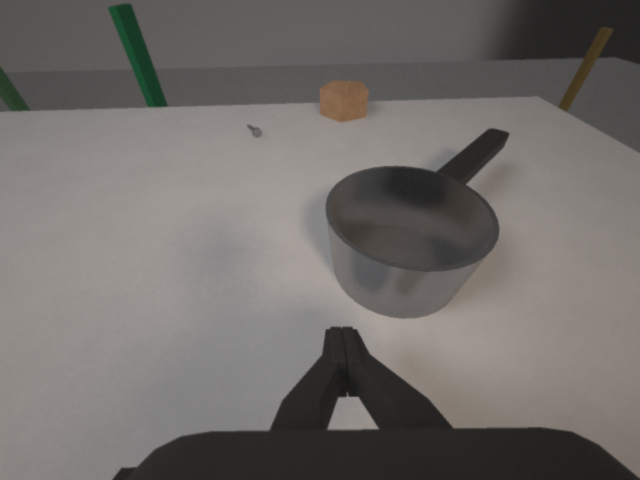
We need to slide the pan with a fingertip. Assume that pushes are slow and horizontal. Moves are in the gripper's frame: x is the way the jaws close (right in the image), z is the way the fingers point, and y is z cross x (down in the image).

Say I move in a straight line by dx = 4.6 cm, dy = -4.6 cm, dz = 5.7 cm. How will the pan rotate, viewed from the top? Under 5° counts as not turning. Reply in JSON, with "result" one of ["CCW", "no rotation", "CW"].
{"result": "no rotation"}
